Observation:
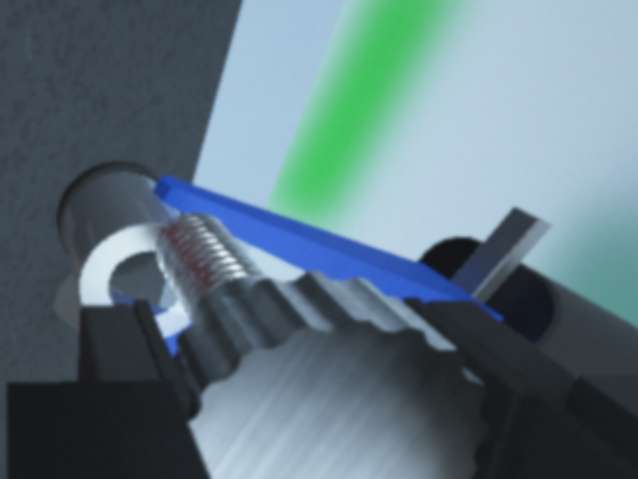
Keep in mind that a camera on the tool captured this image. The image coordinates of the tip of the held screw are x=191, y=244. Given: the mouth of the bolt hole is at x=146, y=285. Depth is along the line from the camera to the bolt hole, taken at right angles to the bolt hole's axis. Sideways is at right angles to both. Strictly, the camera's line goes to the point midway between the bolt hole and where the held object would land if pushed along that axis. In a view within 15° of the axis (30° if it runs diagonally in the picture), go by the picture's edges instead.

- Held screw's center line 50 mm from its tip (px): x=305, y=415
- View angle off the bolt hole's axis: 33 deg
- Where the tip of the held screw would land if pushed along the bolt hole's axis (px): x=185, y=236
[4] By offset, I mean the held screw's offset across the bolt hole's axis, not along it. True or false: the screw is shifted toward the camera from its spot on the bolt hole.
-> True
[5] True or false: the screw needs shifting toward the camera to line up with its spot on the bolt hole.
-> False
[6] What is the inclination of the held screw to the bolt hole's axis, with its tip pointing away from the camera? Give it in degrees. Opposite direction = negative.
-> 0
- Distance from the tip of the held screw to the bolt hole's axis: 14.4 mm
